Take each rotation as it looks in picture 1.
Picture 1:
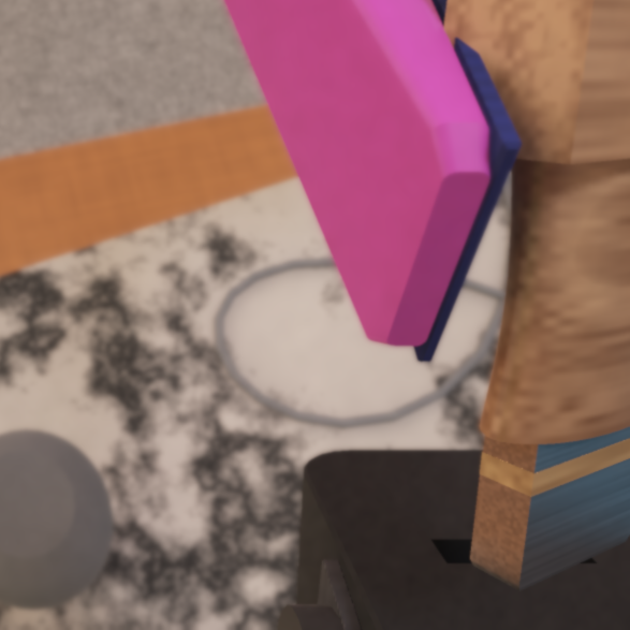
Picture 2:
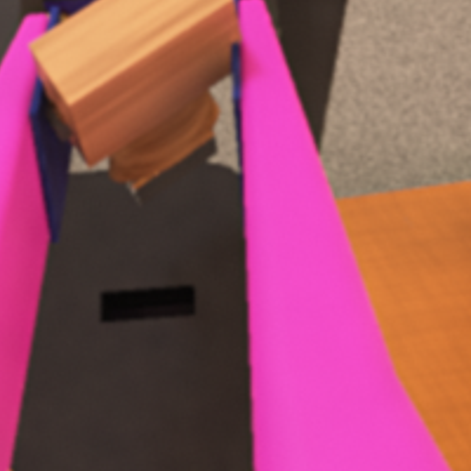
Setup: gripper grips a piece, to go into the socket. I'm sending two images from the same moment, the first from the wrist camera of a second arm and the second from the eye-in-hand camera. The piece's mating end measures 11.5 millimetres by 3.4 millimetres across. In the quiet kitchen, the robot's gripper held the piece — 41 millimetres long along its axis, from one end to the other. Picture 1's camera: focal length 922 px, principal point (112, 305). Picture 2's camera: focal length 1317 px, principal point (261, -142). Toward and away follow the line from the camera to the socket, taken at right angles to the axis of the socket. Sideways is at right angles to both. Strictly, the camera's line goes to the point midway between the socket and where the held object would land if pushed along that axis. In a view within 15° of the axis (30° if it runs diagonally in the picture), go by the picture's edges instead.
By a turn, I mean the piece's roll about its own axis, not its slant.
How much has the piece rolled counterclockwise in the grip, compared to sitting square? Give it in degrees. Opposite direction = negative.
31
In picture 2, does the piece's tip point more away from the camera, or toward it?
Away
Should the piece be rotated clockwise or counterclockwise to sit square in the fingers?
Clockwise
